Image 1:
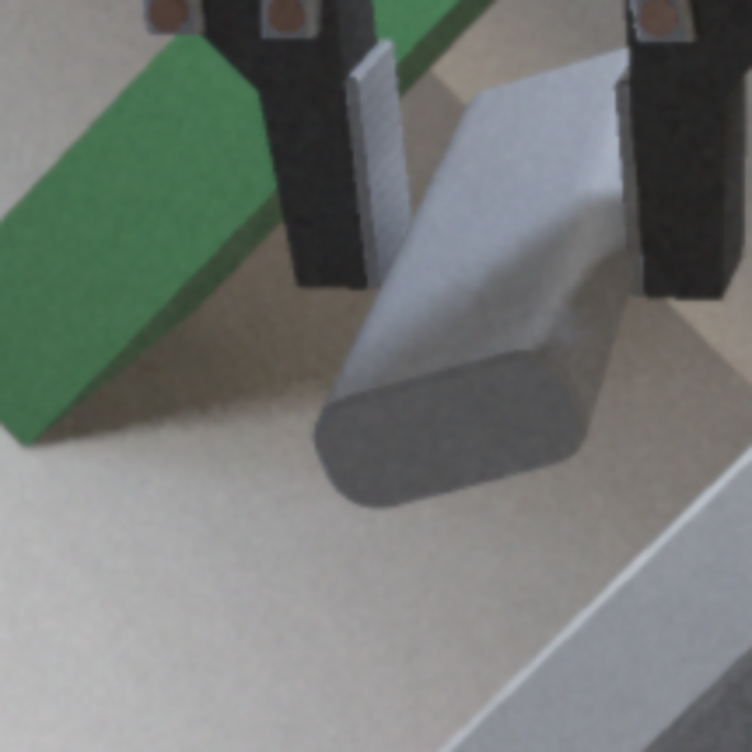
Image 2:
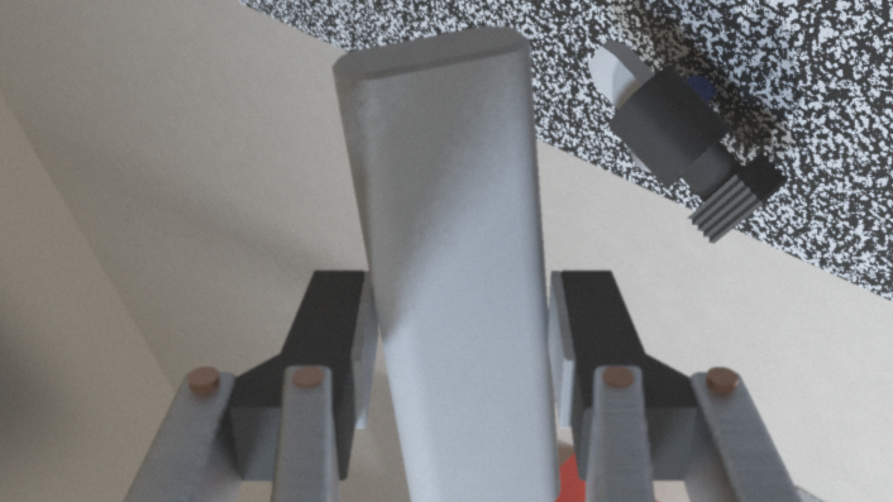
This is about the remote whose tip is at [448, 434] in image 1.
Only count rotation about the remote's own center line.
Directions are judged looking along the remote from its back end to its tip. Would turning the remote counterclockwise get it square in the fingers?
yes
